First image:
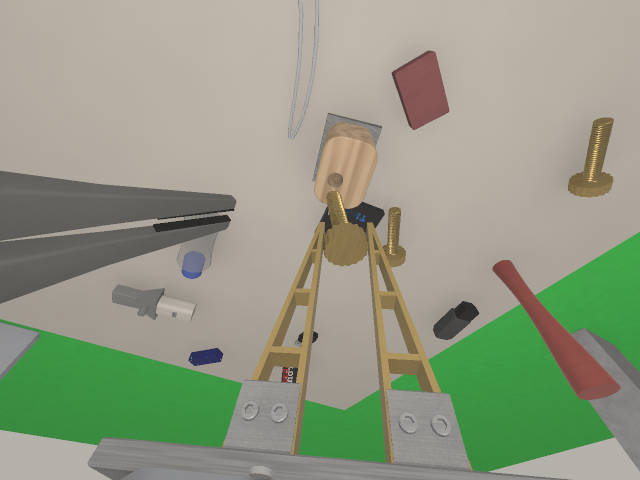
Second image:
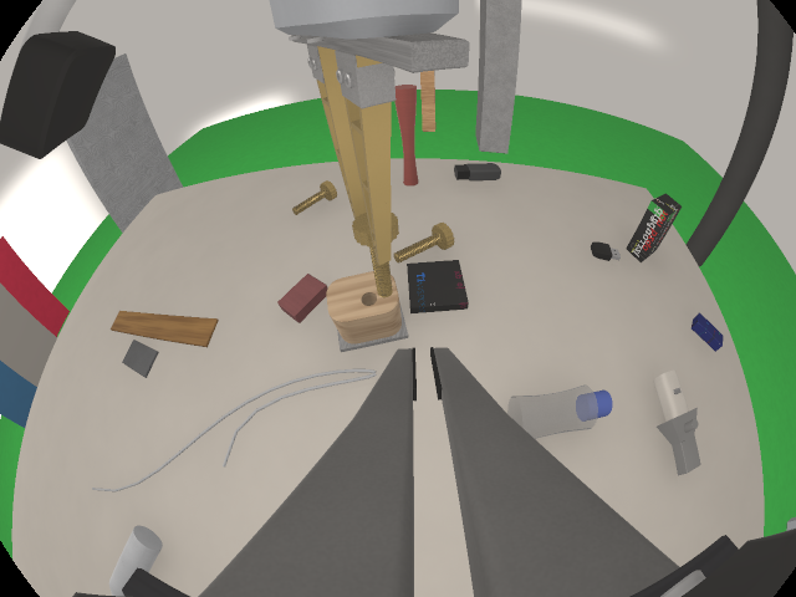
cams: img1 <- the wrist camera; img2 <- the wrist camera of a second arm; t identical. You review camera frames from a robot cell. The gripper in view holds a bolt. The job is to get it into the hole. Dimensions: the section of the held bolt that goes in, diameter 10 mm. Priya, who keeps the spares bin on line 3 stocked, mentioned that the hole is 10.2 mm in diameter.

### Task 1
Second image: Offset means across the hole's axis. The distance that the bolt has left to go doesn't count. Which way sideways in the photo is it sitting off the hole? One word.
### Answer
right

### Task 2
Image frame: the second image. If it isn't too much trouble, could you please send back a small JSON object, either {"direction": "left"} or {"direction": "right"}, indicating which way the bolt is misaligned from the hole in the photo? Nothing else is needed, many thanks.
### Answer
{"direction": "right"}

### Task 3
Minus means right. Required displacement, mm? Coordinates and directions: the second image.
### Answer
10.9 mm

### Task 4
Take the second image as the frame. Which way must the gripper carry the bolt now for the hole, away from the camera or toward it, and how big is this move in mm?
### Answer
Toward the camera, 1.4 mm.

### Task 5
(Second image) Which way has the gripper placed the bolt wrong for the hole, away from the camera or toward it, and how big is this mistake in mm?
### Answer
Away from the camera, 1.4 mm.

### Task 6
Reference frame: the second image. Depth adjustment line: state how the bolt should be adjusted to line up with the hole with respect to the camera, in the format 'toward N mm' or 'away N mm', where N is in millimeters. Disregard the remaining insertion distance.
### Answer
toward 1.4 mm

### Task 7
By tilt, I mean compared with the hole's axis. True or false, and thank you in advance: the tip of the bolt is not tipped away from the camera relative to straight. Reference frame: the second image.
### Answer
True
